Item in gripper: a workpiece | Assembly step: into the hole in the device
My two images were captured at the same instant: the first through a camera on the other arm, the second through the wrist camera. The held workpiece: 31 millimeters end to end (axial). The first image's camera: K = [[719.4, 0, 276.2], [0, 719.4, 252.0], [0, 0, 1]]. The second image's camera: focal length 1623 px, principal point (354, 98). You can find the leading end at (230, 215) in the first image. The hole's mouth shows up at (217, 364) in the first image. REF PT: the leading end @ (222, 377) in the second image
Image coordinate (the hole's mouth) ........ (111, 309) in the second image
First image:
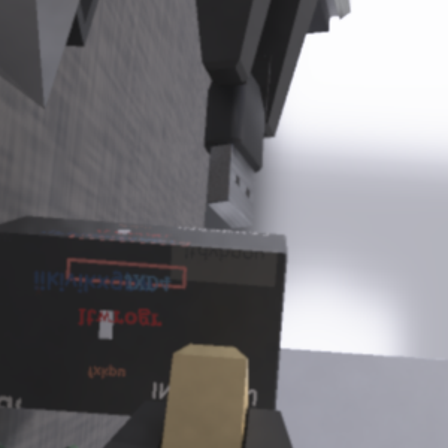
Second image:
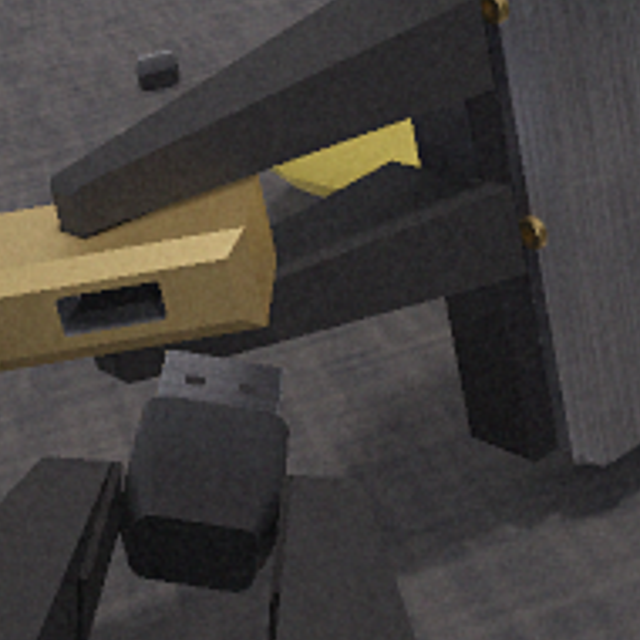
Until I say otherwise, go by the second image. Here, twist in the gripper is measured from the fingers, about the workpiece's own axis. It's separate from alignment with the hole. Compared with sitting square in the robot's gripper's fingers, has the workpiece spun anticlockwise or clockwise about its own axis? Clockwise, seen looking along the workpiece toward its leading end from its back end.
clockwise
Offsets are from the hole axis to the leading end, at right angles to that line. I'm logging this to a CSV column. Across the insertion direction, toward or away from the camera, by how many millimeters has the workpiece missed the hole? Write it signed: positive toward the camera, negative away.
8
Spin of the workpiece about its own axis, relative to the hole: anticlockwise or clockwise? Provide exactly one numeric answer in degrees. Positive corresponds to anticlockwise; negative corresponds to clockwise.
-21.1
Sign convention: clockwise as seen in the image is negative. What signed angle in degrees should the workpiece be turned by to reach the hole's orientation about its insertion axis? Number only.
21.1
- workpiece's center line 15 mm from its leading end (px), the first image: (234, 145)
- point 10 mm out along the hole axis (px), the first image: (221, 315)
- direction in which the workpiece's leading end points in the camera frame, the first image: [-0.03, 0.93, -0.37]
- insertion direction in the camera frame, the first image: [-0.07, 0.93, -0.37]
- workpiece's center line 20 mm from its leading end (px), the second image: (205, 484)
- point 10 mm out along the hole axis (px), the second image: (97, 345)
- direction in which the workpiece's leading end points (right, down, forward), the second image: [0.00, -0.32, 0.95]
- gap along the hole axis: 25 mm
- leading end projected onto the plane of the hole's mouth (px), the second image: (242, 279)
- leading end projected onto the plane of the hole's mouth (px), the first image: (217, 344)
